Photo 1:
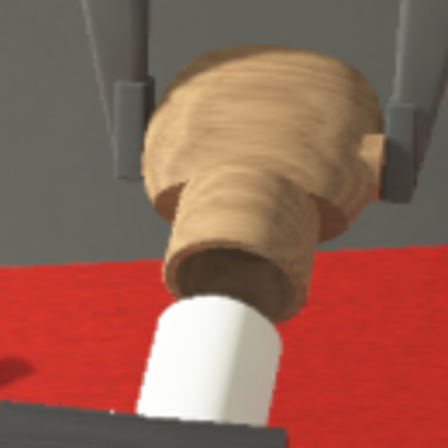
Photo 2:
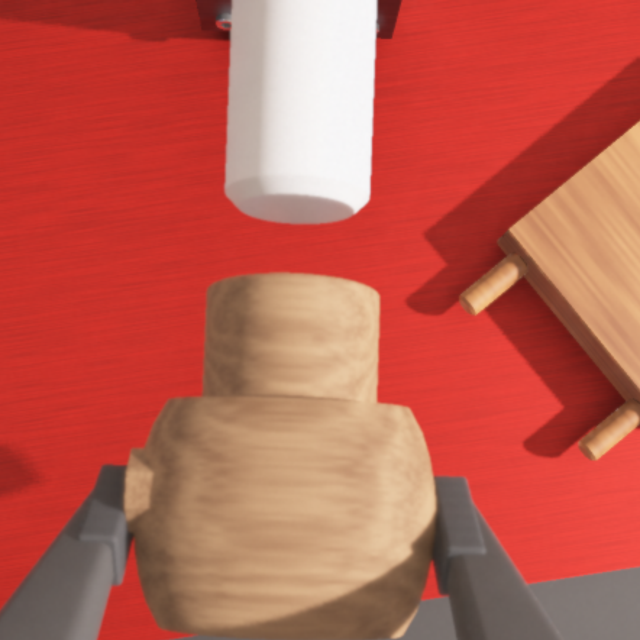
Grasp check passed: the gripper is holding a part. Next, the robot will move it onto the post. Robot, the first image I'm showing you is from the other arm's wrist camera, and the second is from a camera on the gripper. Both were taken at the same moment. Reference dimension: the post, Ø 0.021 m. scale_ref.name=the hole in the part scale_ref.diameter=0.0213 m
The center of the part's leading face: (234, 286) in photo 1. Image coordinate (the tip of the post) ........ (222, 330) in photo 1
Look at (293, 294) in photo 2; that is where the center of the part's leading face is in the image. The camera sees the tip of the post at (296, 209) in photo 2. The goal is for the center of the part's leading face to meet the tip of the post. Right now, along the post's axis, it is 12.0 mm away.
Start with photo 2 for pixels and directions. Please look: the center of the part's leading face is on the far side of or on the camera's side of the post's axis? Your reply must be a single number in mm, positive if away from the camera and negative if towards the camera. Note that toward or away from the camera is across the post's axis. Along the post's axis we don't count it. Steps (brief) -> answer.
Photo 2: leading end at (293, 294), post at (296, 209)
Photo 1: leading end at (234, 286), post at (222, 330)
Let g be the gap along the axis, d the offset away from photo 2's camera, and s the offset to the right in photo 2
s ≈ 0.0 mm
In photo 2 it looks 12.2 mm out along the axis: 0.97 g + 0.25 d = 12.2
In photo 1 it looks 8.0 mm out along the axis: 0.78 g - 0.61 d - 0.13 s = 8.0
Solving: g = 12.0 mm, d = 2.2 mm
=> 2.2
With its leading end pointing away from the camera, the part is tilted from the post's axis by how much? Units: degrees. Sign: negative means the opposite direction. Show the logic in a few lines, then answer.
If it were straight, the part would be seen about 81° from end-on
It's seen about 77° from end-on
Its tail end leans 81 - 77 = 4° towards the camera, so its leading end points away from the camera
=> 4
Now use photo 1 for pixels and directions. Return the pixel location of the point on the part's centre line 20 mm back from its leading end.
(253, 199)
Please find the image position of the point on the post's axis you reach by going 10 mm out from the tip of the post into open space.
(232, 286)
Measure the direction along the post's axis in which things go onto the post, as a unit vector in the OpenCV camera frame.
[-0.15, 0.81, -0.56]
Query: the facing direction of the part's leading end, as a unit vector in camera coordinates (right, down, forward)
[-0.14, 0.85, -0.51]
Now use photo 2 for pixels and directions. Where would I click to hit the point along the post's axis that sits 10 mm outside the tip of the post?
(293, 277)
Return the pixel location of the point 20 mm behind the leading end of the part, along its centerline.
(288, 428)
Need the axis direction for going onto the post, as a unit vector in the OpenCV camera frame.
[0.04, -1.00, 0.00]
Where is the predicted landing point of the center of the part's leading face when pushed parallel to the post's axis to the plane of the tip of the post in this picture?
(296, 213)
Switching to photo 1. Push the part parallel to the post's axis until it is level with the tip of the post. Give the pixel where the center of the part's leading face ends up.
(223, 338)
